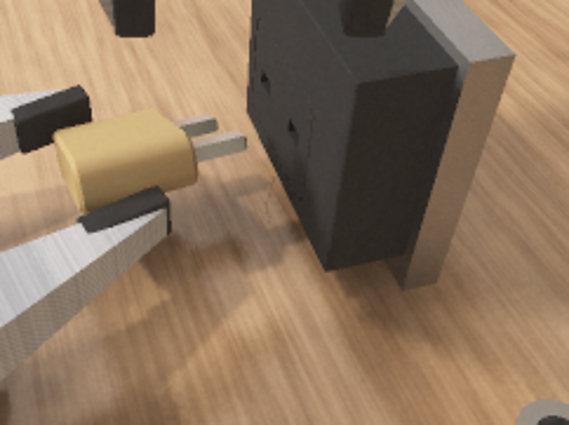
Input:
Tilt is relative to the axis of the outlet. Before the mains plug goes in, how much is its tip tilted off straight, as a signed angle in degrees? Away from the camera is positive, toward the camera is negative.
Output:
+4°

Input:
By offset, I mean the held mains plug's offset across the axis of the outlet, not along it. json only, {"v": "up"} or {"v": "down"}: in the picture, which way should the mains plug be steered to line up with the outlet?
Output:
{"v": "up"}

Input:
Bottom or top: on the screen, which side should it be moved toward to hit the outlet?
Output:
top

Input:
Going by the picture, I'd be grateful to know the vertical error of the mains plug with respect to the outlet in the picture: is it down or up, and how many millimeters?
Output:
Down, 4 mm

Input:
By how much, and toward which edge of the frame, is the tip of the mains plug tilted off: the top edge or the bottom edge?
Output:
3° toward the top edge
